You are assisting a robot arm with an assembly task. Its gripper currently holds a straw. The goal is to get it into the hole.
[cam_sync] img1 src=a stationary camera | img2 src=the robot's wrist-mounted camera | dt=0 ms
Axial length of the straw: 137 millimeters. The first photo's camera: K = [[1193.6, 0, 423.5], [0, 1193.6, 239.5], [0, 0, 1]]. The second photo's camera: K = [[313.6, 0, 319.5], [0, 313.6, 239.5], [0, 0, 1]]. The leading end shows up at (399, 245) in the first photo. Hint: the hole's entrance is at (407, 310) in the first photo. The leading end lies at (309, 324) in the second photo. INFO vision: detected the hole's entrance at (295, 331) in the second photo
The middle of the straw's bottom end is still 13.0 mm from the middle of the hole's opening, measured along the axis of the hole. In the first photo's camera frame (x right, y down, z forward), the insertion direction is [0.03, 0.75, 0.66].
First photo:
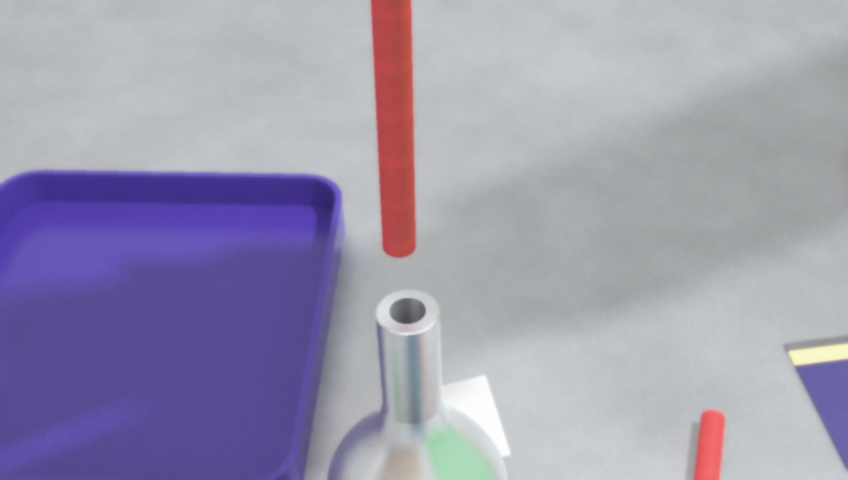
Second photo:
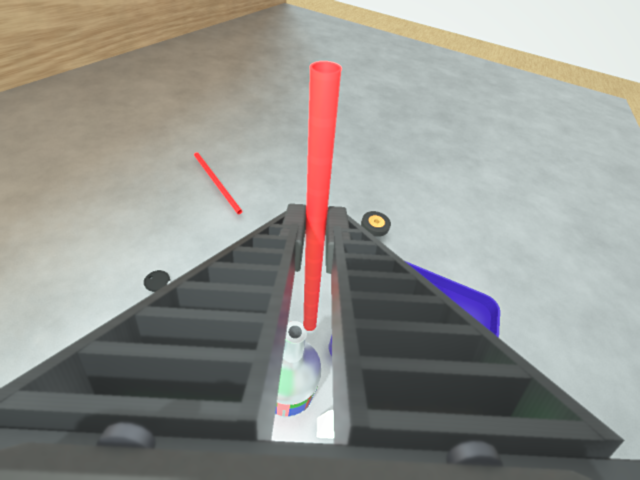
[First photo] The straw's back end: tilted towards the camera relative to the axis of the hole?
Yes

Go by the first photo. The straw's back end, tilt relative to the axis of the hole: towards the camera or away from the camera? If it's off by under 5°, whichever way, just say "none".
none

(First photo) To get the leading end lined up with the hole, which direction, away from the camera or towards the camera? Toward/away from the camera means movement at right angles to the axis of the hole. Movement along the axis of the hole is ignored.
Towards

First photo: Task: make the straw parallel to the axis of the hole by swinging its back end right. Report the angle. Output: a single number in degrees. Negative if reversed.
-1

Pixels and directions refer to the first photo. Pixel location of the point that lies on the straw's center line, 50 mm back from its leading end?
(393, 65)

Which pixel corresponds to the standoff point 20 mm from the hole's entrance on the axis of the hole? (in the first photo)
(404, 245)

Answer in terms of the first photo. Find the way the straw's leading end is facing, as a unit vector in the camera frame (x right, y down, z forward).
[0.01, 0.71, 0.71]

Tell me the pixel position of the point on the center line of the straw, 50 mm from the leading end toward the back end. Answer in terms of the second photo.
(312, 274)

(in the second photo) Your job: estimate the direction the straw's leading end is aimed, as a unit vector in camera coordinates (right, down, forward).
[-0.05, 0.66, 0.75]

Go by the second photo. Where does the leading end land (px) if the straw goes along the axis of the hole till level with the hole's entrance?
(307, 334)

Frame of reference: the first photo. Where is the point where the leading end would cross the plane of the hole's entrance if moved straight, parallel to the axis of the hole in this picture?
(401, 287)
